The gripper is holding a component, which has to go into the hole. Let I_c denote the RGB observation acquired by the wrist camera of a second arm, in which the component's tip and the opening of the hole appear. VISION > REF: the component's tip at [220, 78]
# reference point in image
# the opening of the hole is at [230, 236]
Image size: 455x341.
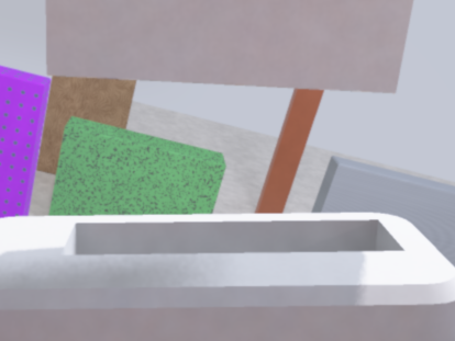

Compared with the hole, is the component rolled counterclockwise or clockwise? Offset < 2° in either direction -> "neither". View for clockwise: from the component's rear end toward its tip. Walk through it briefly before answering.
Across its tip, its midline runs from [48, 69] to [376, 86]
Matched to the hole, that would run from [50, 66] to [385, 90]
So it's rolled about 9° counterclockwise
Answer: Counterclockwise
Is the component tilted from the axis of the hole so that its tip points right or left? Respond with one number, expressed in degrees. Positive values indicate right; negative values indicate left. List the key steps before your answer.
Tip at [220, 78]
10 mm back along its center line: [227, 1]
If it were straight, that would be at [220, 1]
The difference has a component of 6.1 px right
At about 7.54 px/mm, that's 6.1 / 7.54 = 0.8 mm
Its rear end leans asin(0.8 / 10) = 5° that way, so its tip points left
Answer: -5
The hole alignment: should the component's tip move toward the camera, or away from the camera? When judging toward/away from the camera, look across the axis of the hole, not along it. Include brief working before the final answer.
Tip at [220, 78], hole at [230, 236]
Gap along the axis ≈ 22.5 mm
Pushed straight in, it lands at [218, 230]
Its miss has a component of 5.2 px away from the camera
Scale that way ≈ 2.3 px/mm
Offset = 5.2 / 2.3 = 2.3 mm
Answer: Toward
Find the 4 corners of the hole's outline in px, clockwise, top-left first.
[75, 222], [378, 219], [405, 251], [60, 255]
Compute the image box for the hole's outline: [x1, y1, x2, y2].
[60, 219, 405, 255]
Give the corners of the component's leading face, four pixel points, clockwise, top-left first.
[49, 63], [359, 80], [395, 93], [46, 75]
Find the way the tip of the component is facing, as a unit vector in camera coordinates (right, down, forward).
[-0.07, 0.92, 0.38]
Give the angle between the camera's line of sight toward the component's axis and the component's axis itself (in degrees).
83°
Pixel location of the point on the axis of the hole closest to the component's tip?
[232, 80]
